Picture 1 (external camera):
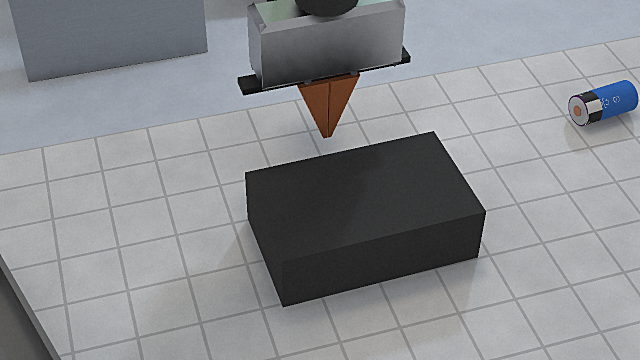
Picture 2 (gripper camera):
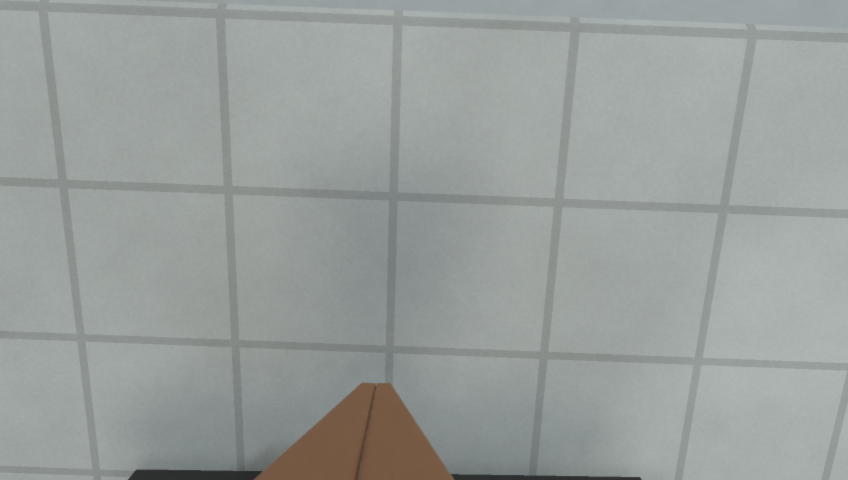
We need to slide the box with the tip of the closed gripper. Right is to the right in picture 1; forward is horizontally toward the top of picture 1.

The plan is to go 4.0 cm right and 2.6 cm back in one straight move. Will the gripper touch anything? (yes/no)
yes
